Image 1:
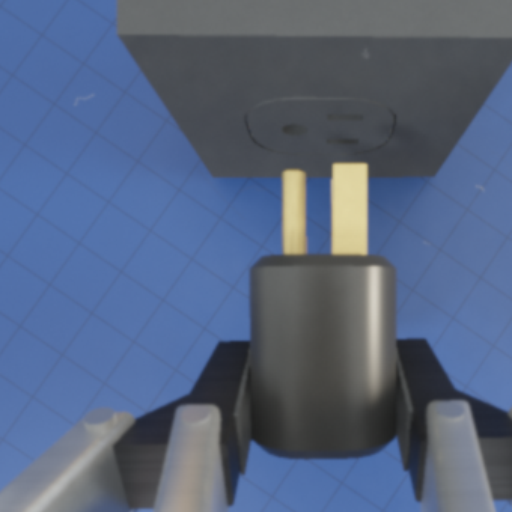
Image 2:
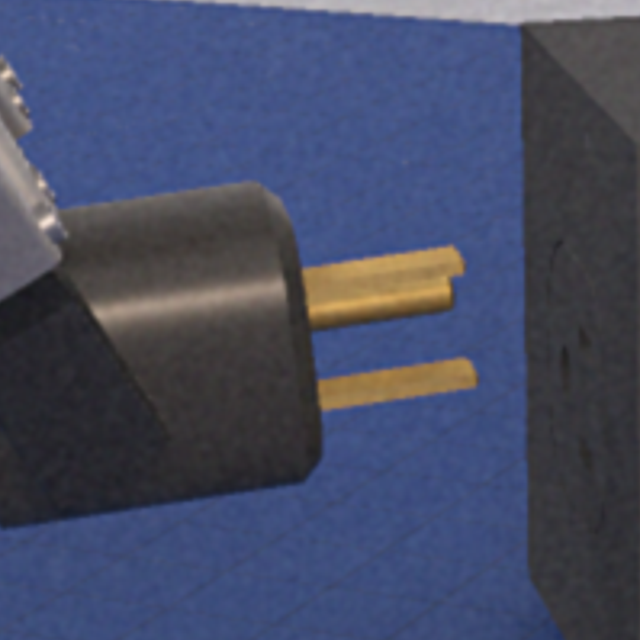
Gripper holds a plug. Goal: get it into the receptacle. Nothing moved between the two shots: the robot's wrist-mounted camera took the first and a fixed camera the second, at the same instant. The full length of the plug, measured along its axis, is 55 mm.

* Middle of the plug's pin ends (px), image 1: (322, 171)
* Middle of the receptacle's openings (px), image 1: (321, 130)
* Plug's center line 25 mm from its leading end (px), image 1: (323, 294)
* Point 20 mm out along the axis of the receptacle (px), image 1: (322, 218)
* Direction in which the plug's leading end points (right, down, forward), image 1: [0.00, -1.00, -0.07]
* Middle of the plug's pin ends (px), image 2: (460, 303)
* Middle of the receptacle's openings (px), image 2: (576, 387)
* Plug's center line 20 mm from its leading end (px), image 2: (279, 331)
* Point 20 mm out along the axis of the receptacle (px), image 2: (397, 398)
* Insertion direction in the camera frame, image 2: [0.99, -0.06, 0.11]
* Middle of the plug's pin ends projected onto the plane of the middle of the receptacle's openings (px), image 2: (575, 296)
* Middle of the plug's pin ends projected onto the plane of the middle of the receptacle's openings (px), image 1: (322, 108)
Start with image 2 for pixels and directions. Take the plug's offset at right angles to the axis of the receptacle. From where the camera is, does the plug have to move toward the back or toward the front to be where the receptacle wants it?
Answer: back
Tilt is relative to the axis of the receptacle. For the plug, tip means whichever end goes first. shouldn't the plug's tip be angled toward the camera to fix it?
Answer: no
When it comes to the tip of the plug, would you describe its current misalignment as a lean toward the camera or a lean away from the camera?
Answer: Toward
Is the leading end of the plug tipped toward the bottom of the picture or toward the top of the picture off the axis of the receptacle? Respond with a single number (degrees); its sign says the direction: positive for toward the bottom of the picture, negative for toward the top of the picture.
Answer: -5
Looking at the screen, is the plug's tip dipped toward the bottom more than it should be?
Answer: No
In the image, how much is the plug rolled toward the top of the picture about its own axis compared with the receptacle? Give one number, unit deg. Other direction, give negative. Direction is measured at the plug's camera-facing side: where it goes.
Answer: 0
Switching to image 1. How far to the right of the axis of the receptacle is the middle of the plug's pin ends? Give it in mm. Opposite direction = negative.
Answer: 0.2
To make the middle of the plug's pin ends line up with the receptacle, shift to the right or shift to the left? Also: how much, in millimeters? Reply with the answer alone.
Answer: 0.2 mm left
